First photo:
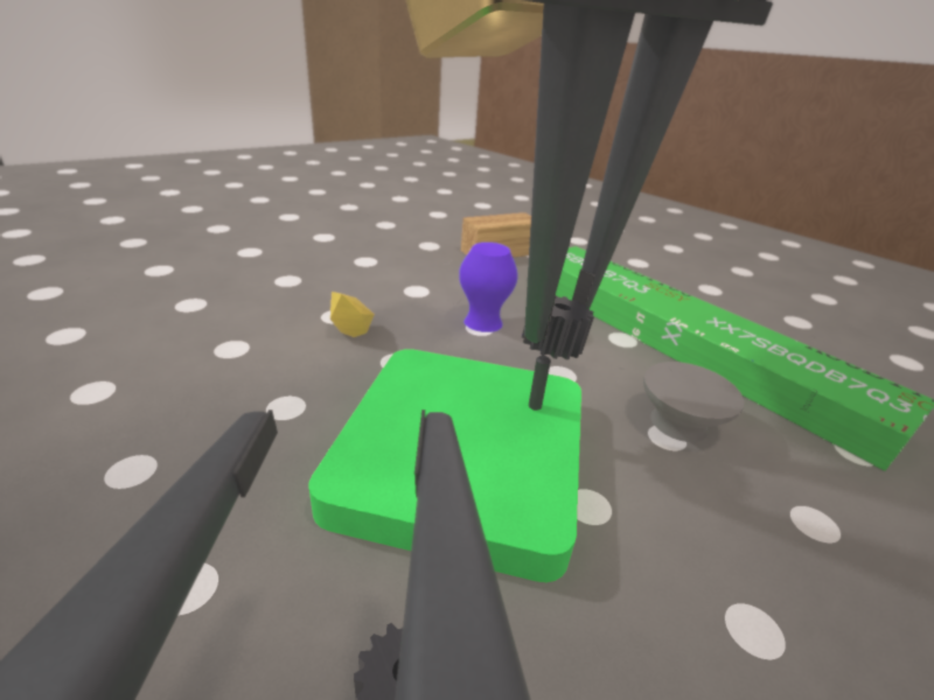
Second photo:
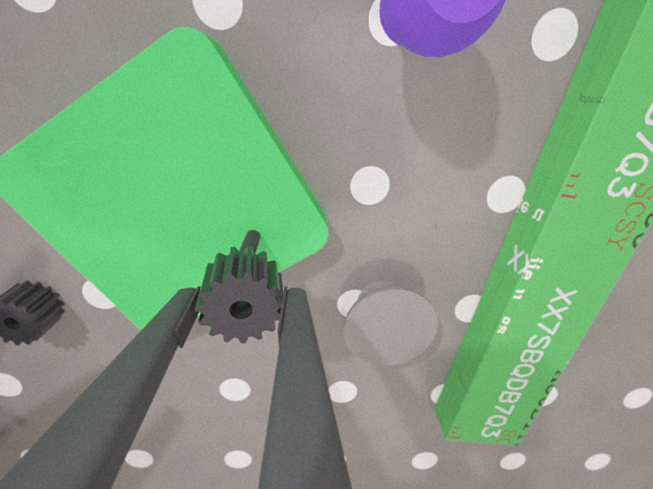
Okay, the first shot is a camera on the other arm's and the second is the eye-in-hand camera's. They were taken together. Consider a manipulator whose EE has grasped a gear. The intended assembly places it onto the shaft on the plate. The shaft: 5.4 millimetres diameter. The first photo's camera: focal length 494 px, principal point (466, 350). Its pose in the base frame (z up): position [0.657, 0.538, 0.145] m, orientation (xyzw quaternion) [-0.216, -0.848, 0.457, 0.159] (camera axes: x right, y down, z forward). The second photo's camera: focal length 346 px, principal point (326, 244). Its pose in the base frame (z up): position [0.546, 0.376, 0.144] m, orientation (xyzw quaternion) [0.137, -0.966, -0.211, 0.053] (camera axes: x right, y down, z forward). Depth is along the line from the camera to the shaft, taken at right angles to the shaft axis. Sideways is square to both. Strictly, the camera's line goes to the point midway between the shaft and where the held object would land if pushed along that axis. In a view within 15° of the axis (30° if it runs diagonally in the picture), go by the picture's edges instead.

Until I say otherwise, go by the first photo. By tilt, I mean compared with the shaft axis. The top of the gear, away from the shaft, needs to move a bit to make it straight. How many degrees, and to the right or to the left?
5.2° to the left

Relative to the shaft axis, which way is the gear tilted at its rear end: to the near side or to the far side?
far side

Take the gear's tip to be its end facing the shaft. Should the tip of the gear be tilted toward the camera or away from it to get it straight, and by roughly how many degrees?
Away from the camera, 5.6°
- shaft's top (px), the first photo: (543, 358)
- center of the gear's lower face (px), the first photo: (551, 344)
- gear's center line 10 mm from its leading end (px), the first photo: (559, 318)
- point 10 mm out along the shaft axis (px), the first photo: (548, 334)
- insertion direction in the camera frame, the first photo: [-0.07, 0.84, 0.53]
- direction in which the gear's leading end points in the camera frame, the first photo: [-0.18, 0.87, 0.46]
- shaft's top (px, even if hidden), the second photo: (242, 265)
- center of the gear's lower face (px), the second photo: (243, 279)
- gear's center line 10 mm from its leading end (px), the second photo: (241, 299)
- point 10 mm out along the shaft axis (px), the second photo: (236, 282)
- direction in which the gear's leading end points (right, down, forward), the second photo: [-0.17, -0.44, 0.88]
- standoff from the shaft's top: 6 mm
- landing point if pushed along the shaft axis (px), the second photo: (246, 269)
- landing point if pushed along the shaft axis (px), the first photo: (548, 358)
